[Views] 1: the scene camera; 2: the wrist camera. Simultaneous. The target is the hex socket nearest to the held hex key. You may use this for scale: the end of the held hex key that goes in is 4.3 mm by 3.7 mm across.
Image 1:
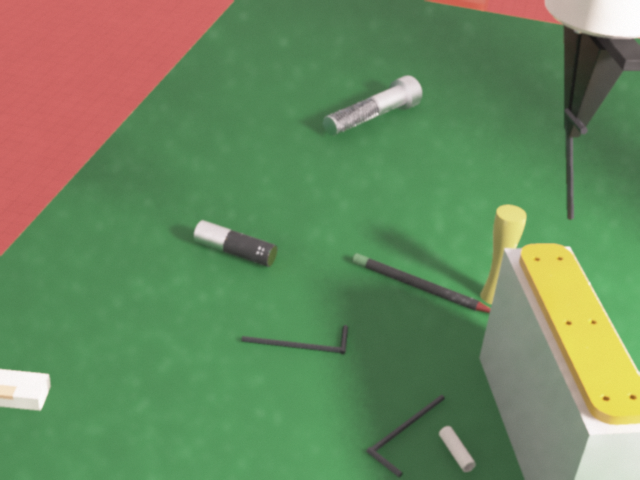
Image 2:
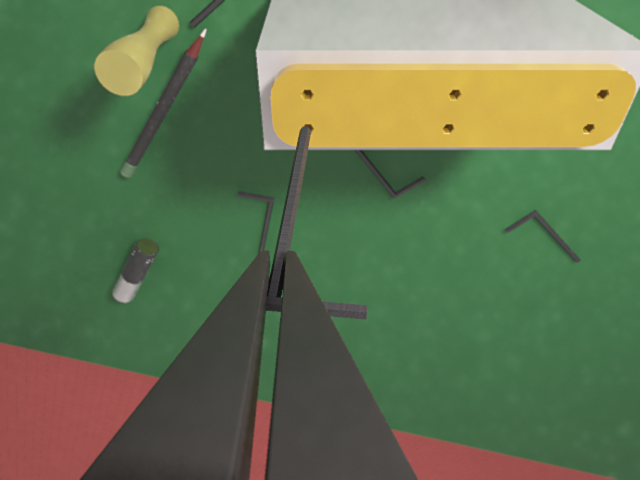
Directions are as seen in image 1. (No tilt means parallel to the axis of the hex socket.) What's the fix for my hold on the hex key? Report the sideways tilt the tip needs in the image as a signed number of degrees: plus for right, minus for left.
-13.3°
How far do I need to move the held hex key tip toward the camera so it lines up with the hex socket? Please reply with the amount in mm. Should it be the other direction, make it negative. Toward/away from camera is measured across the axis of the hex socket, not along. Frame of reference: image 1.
0.0
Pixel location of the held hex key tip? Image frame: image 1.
(570, 218)
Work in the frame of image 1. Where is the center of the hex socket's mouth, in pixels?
(559, 258)
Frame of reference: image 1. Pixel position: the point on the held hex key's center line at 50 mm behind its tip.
(569, 146)
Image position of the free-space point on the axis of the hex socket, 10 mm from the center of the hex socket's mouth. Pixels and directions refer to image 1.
(562, 245)
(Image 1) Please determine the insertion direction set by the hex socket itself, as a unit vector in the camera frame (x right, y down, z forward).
[-0.07, 0.80, 0.60]
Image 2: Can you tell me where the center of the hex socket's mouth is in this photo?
(307, 95)
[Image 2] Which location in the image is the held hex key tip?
(305, 130)
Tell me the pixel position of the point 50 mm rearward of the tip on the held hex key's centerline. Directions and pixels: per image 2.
(284, 239)
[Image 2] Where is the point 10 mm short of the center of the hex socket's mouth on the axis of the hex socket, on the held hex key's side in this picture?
(306, 105)
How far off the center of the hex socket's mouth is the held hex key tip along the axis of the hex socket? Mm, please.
31.1 mm
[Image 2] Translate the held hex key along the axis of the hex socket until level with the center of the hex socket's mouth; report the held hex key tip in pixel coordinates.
(307, 94)
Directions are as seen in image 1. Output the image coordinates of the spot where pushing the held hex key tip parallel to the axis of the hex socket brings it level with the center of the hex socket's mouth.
(559, 258)
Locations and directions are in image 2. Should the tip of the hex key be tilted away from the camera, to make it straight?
Yes
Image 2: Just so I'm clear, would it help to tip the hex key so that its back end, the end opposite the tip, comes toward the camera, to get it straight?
Yes
